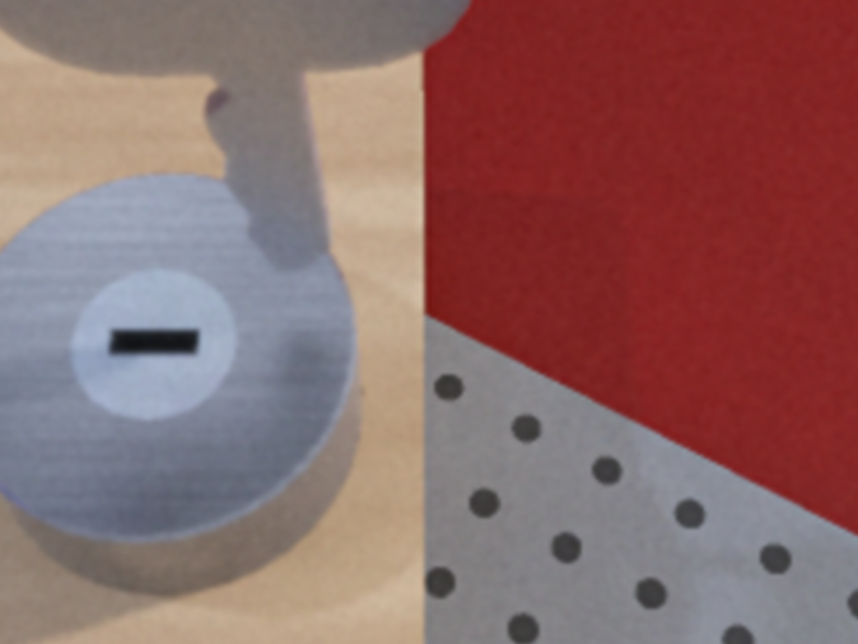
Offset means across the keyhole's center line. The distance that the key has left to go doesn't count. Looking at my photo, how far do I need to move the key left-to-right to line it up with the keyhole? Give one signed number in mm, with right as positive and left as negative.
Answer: -11 mm
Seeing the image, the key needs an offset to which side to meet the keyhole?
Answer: The left
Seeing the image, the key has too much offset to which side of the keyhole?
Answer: The right
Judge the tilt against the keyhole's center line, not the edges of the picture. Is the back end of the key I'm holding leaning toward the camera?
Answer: No.
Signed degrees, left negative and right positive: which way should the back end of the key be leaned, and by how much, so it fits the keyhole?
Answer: +2°
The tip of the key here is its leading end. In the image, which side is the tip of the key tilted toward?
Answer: Right
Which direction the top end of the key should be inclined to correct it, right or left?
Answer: It should be inclined to the right.
